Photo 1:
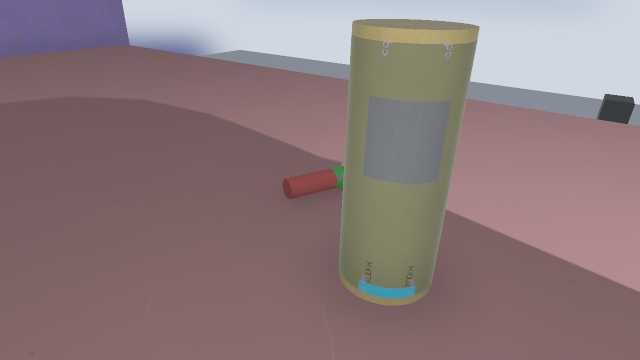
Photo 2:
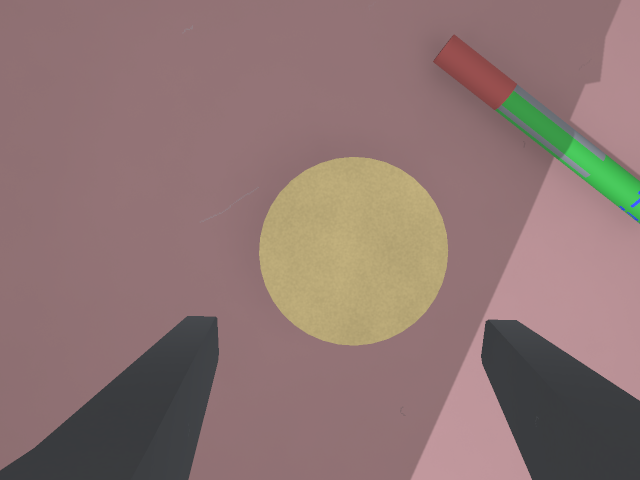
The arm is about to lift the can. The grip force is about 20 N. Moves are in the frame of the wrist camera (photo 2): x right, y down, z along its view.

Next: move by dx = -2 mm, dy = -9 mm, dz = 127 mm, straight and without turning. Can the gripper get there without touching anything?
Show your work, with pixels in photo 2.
Path of the gripper's tip: (351, 337) to (331, 271)
Height above the table: 156 mm to 29 mm
Nothing is in the way.
Answer: Yes.
